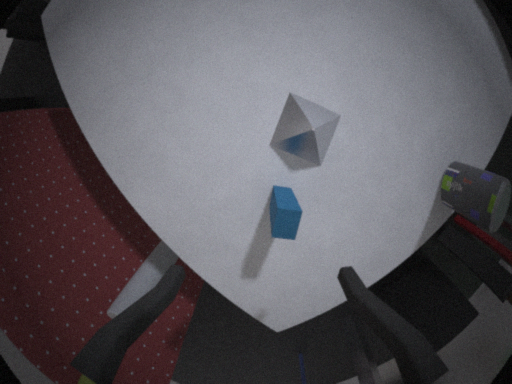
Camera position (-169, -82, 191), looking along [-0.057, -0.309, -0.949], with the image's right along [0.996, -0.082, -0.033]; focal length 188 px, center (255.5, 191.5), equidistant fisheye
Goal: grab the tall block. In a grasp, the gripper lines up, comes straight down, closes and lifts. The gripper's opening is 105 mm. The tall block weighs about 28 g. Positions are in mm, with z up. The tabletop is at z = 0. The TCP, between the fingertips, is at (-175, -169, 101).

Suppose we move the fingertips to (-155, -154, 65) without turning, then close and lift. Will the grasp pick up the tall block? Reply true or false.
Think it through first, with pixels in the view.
Open fingertips: (219, 227) and (349, 226)
Their height above the table: 65 mm
Way in: clear.
Between the pads: nothing. They close 3 mm short of it.
Answer: false

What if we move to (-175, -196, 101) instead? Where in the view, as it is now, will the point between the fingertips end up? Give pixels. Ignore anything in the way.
(263, 301)

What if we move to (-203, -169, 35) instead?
(233, 229)
